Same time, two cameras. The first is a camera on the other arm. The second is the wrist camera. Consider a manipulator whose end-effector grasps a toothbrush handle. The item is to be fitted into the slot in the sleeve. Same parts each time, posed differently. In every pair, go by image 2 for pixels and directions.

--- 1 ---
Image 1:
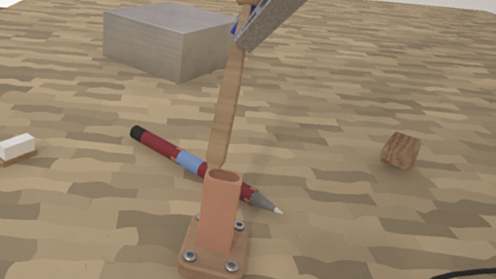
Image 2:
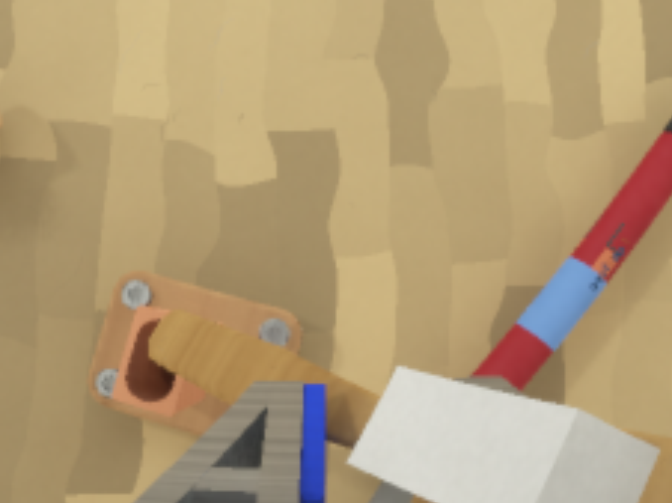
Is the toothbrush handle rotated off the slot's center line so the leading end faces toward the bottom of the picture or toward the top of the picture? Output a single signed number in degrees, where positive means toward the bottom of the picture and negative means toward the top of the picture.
-8
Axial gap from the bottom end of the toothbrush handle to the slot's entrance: 3 mm

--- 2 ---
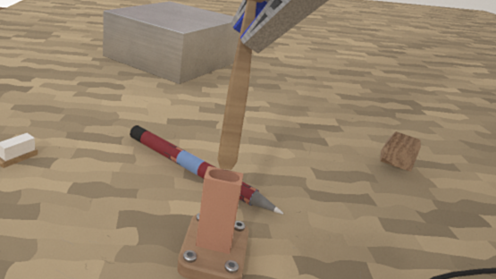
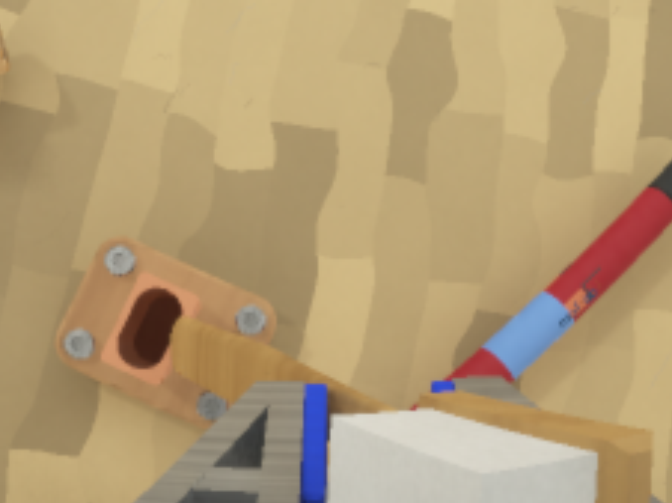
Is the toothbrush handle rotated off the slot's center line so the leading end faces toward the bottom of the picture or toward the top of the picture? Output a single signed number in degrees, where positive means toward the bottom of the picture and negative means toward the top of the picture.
-6
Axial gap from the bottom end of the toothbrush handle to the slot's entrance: 1 mm

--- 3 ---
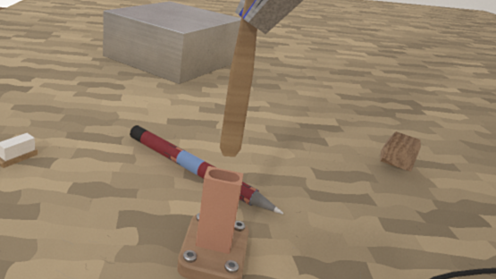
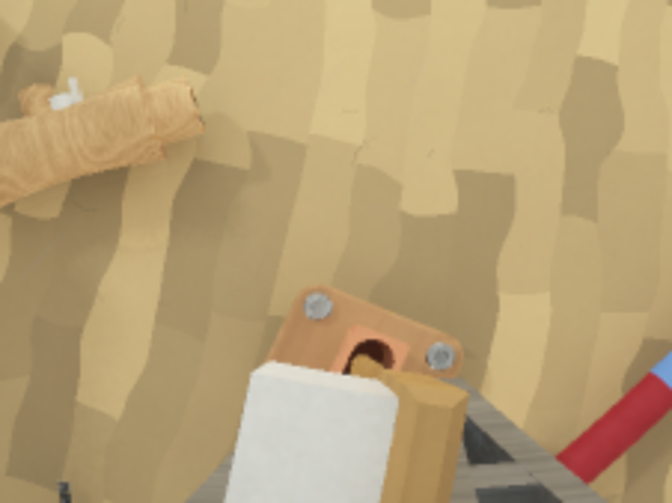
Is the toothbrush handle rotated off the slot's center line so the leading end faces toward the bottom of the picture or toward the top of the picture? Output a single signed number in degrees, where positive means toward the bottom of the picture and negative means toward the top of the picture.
0
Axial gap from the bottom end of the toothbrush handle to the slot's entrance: 12 mm

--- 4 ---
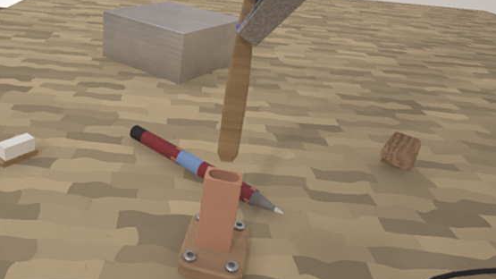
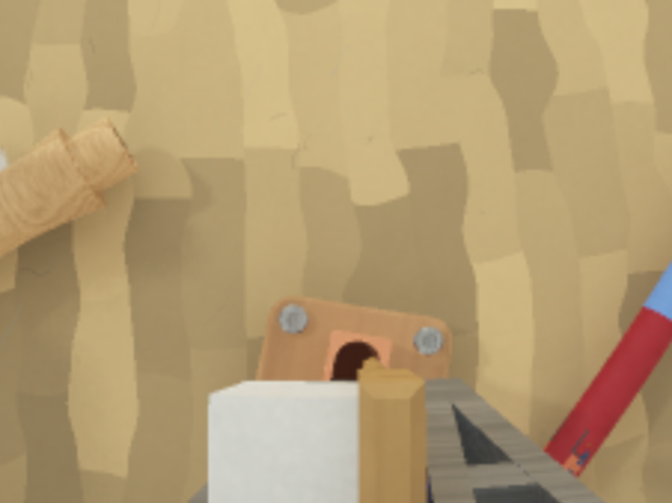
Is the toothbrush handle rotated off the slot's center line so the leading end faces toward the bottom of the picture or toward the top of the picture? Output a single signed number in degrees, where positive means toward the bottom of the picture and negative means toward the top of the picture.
0
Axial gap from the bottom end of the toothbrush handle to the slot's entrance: 6 mm

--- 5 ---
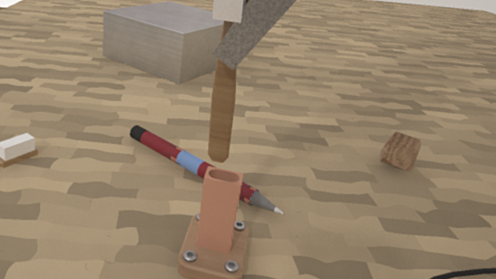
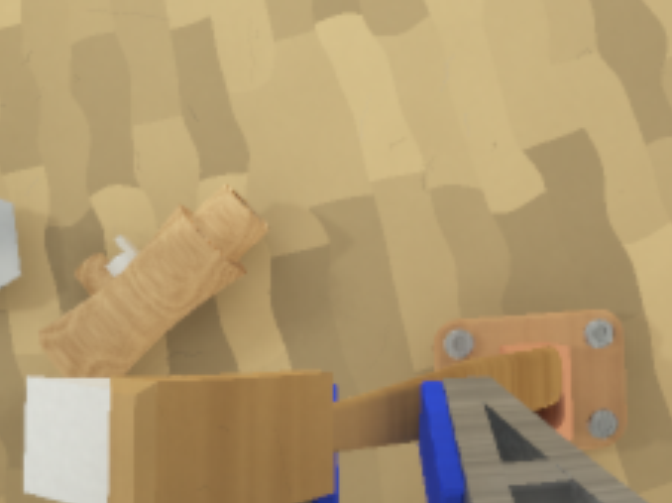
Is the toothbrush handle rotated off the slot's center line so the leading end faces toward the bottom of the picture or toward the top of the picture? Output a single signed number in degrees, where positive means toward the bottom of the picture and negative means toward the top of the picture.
0
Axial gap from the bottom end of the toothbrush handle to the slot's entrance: 6 mm

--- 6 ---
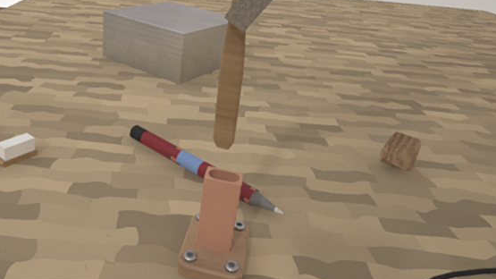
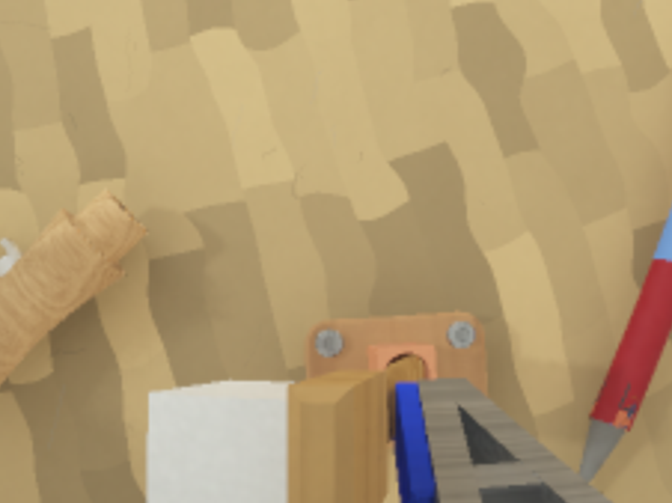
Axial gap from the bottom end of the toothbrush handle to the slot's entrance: 14 mm
